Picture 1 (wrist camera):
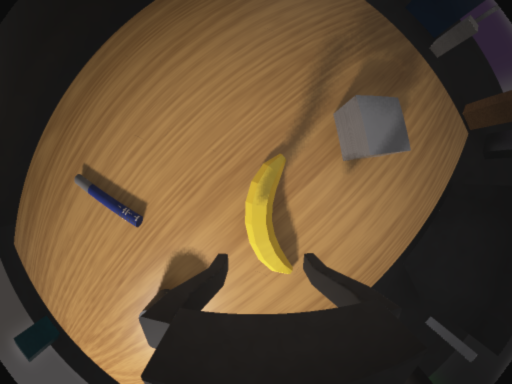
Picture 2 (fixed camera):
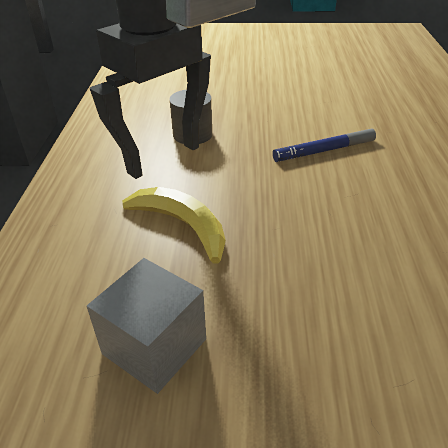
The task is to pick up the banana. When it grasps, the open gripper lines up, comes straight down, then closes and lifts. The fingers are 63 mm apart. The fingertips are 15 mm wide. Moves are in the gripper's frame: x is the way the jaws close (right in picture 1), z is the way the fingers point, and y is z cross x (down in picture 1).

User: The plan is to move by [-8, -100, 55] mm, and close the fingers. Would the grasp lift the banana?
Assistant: No

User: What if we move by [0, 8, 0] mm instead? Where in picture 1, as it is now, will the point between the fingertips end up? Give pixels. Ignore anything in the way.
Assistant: [266, 271]

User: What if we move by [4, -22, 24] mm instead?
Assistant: [269, 229]

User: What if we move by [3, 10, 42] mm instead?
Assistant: [266, 255]

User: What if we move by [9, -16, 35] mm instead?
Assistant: [273, 233]

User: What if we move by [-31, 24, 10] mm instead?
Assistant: [230, 281]

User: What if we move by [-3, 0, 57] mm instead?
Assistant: [261, 241]

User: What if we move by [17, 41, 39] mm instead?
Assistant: [278, 281]
